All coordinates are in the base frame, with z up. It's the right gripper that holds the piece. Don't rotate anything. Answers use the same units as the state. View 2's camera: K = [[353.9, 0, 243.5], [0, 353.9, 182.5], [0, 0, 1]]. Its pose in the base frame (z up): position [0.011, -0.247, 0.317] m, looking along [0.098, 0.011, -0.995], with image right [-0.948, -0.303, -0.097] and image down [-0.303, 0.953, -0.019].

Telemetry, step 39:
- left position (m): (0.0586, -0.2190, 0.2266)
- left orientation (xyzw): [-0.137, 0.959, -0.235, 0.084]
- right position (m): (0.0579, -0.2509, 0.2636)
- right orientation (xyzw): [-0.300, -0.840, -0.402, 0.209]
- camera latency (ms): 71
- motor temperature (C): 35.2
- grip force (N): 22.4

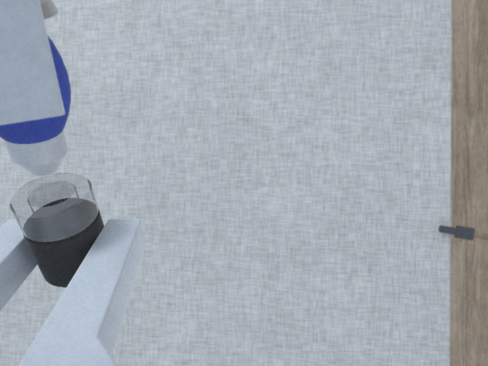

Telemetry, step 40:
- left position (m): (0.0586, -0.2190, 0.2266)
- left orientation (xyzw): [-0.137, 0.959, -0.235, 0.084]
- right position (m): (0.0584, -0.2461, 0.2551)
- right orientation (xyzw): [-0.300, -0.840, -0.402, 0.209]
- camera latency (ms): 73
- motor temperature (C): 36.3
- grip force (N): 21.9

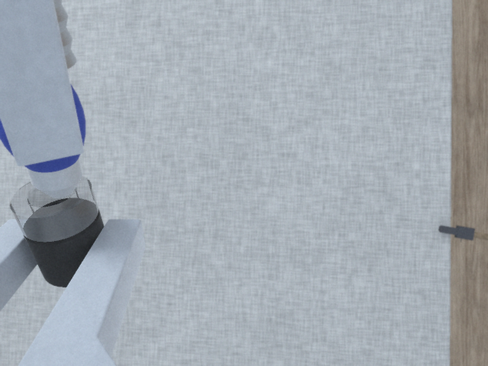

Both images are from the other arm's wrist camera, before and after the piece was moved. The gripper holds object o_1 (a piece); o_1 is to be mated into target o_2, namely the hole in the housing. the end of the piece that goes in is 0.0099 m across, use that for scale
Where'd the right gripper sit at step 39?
(0.0579, -0.2509, 0.2636)

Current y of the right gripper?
-0.2461

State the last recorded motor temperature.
36.3 C

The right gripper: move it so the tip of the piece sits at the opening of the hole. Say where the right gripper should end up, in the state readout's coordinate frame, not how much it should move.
(0.0632, -0.2442, 0.2509)
